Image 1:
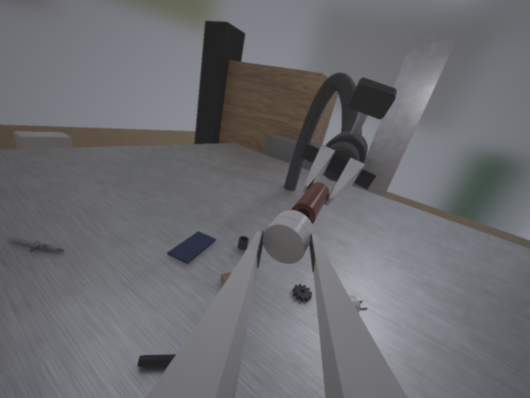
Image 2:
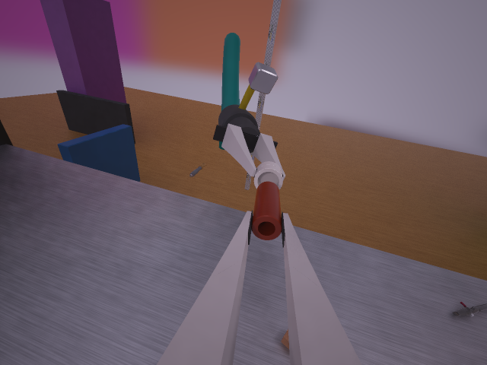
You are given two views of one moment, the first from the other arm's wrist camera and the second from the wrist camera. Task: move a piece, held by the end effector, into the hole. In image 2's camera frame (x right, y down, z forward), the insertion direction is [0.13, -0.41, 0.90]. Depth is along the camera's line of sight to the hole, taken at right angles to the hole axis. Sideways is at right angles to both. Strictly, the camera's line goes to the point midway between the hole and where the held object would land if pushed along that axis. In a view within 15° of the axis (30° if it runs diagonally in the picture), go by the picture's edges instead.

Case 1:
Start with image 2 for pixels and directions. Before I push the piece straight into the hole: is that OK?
Yes. It's lined up and straight, so slide it straight in.
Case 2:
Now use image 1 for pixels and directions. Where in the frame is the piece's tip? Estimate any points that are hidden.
(302, 215)
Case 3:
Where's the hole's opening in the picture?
(293, 228)
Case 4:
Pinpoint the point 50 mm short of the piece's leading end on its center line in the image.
(316, 194)
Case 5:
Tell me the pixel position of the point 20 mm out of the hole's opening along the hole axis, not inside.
(301, 217)
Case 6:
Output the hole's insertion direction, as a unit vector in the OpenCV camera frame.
[-0.43, 0.37, -0.82]
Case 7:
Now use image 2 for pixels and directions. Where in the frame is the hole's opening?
(268, 181)
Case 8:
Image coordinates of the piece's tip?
(267, 191)
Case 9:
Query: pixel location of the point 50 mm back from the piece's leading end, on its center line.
(266, 221)
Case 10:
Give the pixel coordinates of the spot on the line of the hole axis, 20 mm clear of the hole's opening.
(267, 189)
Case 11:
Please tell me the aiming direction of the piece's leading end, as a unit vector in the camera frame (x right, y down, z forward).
[0.13, -0.41, 0.90]
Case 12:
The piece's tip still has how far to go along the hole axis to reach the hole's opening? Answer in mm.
23.9 mm
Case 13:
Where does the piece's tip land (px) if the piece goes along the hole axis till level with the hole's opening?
(268, 181)
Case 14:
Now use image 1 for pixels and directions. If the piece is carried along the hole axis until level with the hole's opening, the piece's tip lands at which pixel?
(293, 228)
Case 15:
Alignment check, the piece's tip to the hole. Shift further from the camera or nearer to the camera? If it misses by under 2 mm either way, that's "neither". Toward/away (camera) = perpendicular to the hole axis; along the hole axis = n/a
neither
